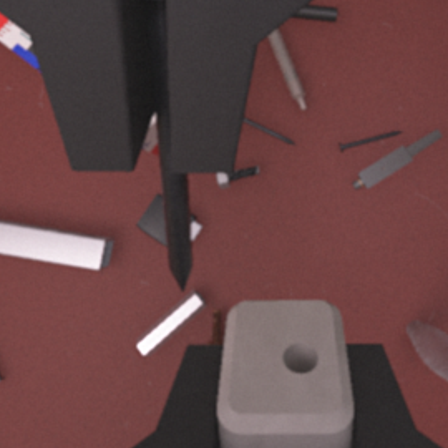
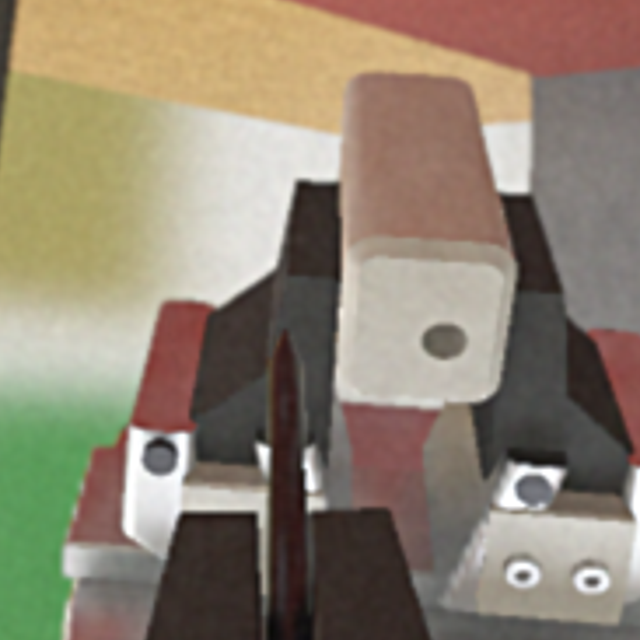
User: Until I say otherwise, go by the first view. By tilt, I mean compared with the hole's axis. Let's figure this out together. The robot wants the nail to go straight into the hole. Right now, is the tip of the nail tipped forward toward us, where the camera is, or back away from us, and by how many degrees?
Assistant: Back away from us, 4 degrees.
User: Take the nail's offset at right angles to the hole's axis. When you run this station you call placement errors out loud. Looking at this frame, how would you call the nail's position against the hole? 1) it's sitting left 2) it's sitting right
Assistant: 1
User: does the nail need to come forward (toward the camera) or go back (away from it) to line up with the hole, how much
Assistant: forward, 8 mm
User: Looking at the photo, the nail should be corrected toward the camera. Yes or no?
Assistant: Yes
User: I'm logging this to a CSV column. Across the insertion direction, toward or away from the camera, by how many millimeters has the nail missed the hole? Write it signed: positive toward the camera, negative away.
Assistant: -8
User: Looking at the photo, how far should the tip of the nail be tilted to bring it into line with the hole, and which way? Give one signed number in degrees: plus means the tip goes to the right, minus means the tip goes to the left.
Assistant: 3°
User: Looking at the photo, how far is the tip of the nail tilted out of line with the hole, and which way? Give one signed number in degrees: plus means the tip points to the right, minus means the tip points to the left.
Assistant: -3°
